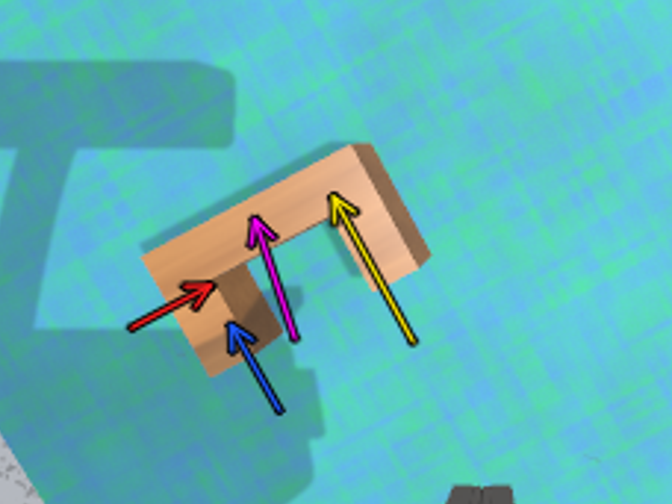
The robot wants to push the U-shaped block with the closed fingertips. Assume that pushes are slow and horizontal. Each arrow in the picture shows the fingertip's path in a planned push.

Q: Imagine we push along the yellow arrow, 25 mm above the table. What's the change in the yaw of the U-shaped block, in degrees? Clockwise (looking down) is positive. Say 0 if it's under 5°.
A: -34

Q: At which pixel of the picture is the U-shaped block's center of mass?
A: (287, 243)

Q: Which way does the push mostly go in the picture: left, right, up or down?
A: up
